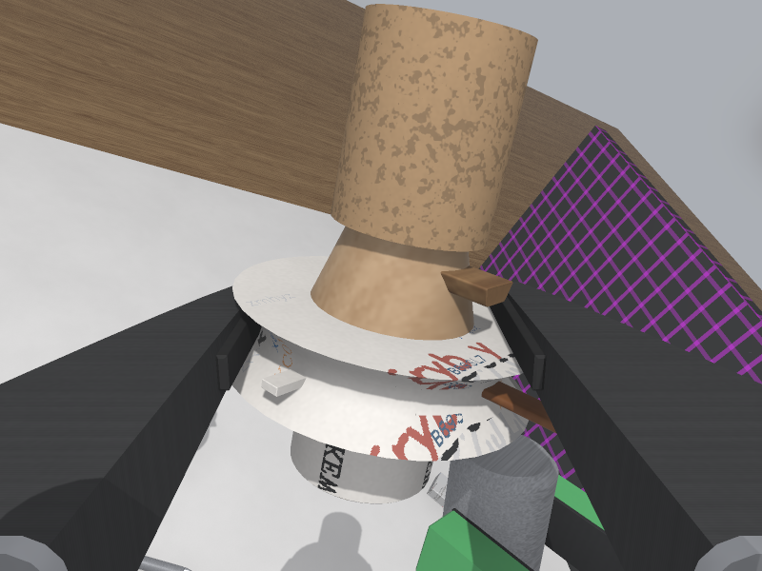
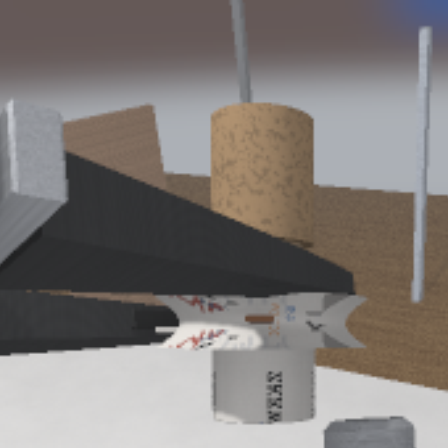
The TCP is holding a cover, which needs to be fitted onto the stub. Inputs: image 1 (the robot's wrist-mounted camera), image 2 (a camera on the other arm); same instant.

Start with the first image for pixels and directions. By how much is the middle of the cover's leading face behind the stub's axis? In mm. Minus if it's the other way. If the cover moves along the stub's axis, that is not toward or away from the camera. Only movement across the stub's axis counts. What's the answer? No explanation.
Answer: -12.8

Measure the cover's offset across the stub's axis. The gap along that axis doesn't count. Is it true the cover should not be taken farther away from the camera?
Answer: No

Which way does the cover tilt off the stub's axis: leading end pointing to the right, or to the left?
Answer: left

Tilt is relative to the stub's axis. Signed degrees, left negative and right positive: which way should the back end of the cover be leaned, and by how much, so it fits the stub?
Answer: -6°
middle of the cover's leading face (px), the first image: (360, 458)
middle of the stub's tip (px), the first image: (505, 451)
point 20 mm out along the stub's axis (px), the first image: (521, 357)
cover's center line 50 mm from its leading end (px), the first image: (417, 185)
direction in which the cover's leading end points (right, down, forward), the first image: [-0.19, 0.94, 0.30]
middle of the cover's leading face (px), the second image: (264, 417)
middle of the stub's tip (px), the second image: (368, 419)
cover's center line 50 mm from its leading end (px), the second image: (263, 217)
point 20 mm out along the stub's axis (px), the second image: (362, 332)
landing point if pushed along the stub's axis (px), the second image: (264, 423)
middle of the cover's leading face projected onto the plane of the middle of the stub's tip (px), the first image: (360, 465)

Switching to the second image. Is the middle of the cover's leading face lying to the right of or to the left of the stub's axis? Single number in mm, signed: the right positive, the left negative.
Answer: -24.8

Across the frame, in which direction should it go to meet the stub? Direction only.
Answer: right
